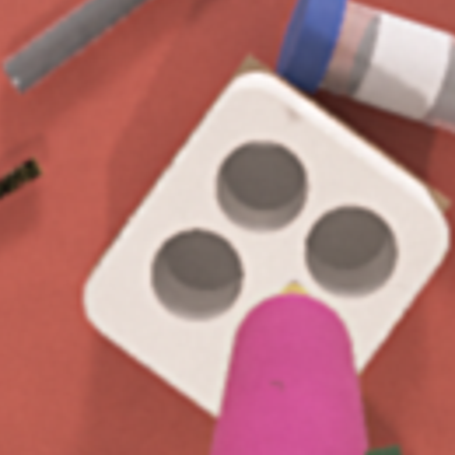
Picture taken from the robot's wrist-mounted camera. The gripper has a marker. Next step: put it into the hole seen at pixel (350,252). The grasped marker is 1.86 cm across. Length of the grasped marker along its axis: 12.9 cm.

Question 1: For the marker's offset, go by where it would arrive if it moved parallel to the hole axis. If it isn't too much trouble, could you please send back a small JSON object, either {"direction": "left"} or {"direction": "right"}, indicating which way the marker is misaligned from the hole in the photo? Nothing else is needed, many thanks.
{"direction": "left"}
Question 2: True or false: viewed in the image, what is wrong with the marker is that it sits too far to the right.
False
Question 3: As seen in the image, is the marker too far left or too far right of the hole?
Too far left
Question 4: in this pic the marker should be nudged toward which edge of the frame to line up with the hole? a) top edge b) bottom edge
b
